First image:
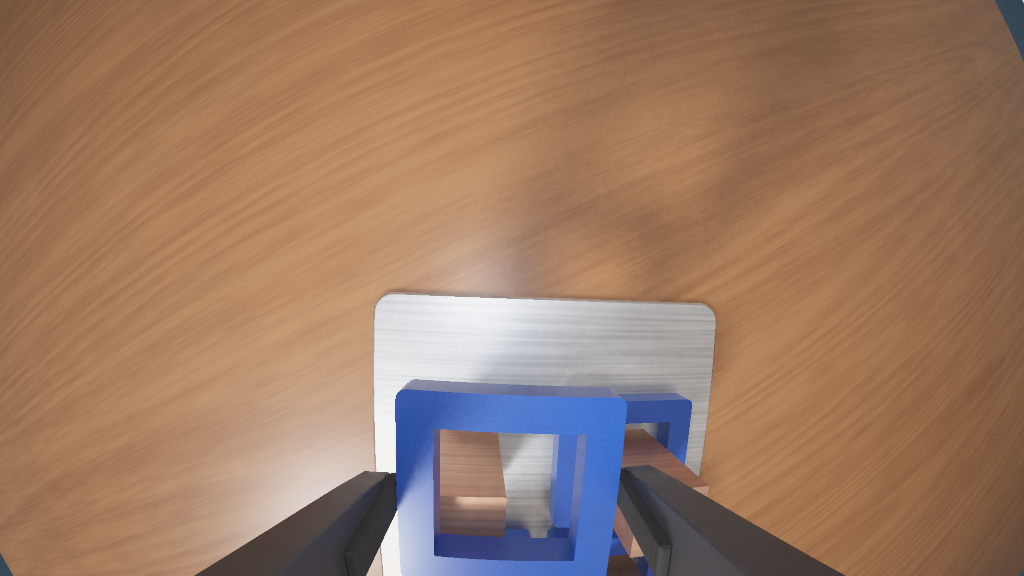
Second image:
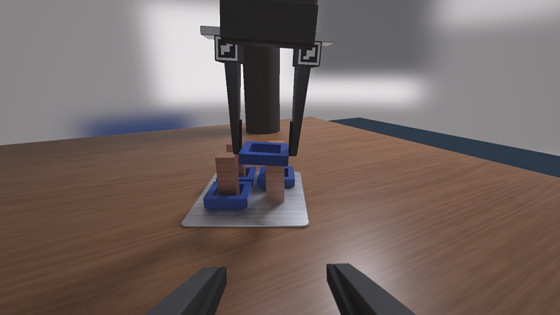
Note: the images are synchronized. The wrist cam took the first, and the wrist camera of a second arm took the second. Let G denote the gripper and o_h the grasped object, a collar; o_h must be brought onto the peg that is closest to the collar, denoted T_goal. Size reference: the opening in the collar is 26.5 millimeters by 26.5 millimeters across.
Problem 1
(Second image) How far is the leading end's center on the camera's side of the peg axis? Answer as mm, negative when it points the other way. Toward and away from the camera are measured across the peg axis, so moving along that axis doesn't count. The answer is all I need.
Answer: 12.4
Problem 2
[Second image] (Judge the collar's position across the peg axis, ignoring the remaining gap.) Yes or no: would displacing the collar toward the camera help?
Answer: No
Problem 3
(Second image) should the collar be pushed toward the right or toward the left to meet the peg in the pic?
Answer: toward the right
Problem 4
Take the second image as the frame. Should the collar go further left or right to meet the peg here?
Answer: right
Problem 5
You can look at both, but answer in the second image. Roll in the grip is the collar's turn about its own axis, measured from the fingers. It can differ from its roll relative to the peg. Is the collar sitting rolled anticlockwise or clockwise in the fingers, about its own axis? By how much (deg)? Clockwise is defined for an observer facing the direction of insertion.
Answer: Clockwise, 3.8 degrees
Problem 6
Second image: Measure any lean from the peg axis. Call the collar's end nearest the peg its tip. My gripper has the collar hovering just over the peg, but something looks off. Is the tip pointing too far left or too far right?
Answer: Too far left.
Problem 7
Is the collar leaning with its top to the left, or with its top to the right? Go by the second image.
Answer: Top to the right
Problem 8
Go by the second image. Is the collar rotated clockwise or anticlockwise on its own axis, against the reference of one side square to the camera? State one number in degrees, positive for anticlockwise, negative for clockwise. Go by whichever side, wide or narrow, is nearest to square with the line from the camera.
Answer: -3.7
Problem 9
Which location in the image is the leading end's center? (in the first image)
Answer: x=506, y=481
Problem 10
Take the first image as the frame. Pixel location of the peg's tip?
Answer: x=464, y=531
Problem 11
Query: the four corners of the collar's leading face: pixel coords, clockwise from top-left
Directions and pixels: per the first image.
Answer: x=406, y=377, x=615, y=386, x=596, y=562, x=409, y=555
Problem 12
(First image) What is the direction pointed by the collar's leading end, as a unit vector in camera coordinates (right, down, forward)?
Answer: [-0.02, 0.00, 1.00]
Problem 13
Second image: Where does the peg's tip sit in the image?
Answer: x=275, y=154
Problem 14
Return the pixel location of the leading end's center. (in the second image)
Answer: x=265, y=157
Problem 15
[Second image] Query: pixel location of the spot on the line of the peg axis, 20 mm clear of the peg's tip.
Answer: x=274, y=133
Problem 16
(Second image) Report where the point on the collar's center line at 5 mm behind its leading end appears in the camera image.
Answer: x=265, y=152
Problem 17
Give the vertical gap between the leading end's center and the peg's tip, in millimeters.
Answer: 1.2 mm
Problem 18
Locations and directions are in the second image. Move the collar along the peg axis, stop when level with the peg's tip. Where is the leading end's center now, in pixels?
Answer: x=265, y=159
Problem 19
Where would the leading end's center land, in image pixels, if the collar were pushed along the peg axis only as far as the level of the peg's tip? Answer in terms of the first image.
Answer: x=506, y=478
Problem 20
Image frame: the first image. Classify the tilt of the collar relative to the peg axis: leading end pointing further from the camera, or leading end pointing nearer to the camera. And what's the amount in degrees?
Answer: Further, 0.2 degrees
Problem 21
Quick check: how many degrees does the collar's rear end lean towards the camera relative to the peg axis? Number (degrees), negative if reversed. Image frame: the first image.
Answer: 0.2
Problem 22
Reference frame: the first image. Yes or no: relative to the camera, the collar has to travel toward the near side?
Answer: No
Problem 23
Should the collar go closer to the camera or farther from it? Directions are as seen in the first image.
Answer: Farther
